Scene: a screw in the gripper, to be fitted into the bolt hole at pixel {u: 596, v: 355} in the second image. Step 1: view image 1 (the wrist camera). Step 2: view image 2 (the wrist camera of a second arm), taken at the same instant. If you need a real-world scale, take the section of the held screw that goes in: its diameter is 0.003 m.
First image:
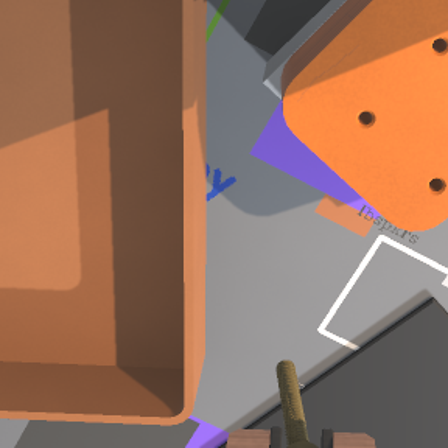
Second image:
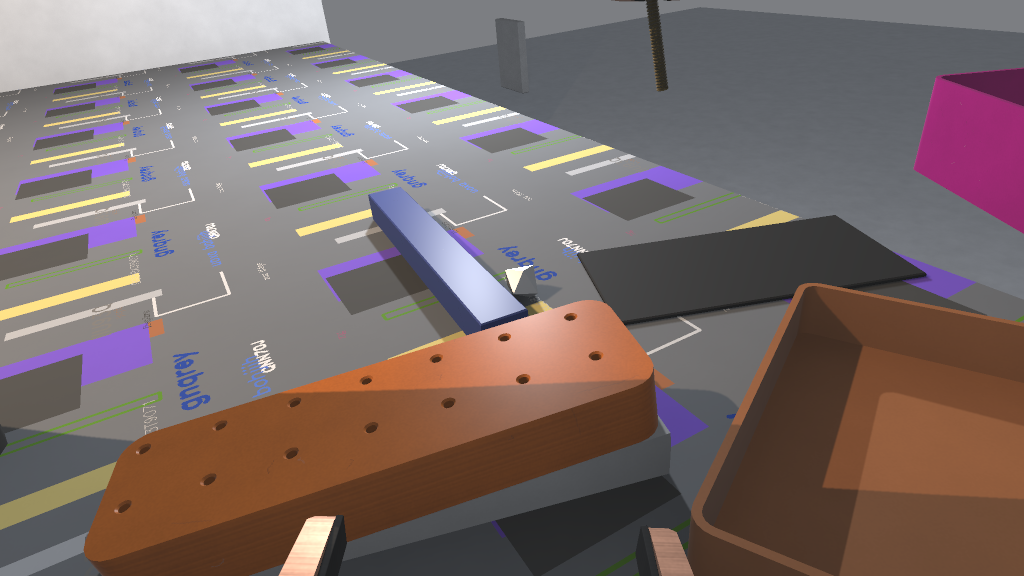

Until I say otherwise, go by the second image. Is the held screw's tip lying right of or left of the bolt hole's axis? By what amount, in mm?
24.8 mm right
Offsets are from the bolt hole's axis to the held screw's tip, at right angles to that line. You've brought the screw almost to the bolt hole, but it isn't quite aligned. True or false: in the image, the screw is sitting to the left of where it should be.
False
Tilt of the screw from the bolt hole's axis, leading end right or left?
right
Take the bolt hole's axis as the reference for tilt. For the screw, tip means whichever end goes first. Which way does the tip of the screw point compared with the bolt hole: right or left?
Right
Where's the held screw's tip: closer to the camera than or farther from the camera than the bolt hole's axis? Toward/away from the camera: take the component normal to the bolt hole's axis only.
farther
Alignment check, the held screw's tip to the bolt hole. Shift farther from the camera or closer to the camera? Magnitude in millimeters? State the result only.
6.6 mm closer
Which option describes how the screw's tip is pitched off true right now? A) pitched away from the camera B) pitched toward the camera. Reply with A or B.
B
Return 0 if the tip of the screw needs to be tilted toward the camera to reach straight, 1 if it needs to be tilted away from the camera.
1
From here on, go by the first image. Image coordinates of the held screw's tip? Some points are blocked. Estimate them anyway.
(285, 367)
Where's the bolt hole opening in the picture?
(365, 118)
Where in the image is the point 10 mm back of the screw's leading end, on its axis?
(292, 406)
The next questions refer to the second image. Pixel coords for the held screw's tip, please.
(662, 89)
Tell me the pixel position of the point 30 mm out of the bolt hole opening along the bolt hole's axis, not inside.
(583, 271)
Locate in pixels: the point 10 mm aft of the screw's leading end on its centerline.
(657, 47)
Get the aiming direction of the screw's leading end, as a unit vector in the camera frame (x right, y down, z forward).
[0.23, 0.85, 0.46]
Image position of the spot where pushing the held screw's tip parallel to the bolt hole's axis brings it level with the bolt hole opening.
(677, 335)
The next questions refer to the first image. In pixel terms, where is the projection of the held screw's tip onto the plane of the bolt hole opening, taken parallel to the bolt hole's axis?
(277, 189)
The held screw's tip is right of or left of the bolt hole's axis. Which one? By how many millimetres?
22.3 mm left
